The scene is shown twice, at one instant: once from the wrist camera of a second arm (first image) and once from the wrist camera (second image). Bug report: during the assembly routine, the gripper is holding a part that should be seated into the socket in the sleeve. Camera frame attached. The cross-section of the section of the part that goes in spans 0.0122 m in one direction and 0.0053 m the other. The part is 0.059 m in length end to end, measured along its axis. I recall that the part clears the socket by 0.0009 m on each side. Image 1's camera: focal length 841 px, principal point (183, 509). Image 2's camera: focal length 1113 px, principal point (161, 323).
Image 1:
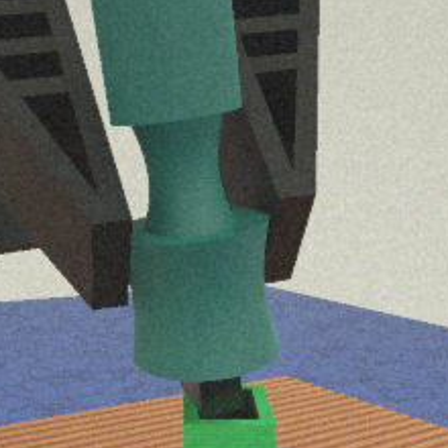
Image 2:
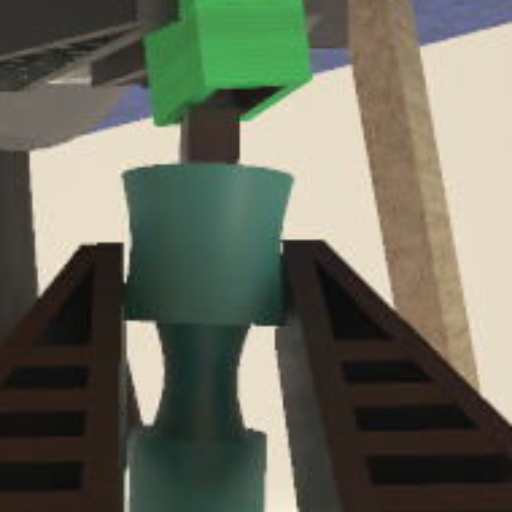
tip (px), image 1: (211, 399)
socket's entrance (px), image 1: (226, 402)
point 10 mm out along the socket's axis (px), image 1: (228, 326)
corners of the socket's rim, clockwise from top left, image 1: (199, 388), (249, 388), (257, 418), (200, 418)
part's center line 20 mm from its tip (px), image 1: (191, 243)
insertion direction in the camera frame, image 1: [0.00, 0.91, 0.40]
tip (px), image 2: (209, 114)
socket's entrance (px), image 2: (228, 104)
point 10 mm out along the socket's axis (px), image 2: (239, 197)
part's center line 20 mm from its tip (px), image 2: (203, 301)
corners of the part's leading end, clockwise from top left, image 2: (189, 103), (239, 105), (226, 124), (181, 122)
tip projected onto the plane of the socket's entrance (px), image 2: (208, 107)
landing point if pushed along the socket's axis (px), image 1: (211, 404)
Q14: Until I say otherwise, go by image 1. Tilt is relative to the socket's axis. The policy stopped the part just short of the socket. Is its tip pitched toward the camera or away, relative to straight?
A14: Its tip is pitched away from the camera.
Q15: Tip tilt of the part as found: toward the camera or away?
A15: As found, the tip is tilted 5° away from the camera.
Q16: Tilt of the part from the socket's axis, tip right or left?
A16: right
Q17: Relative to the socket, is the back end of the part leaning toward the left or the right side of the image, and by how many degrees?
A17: Toward the left side, 8 degrees
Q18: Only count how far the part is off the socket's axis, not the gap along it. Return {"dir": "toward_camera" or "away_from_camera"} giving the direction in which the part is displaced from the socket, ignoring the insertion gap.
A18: {"dir": "toward_camera"}
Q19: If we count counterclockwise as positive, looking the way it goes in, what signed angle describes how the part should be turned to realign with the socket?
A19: -13°
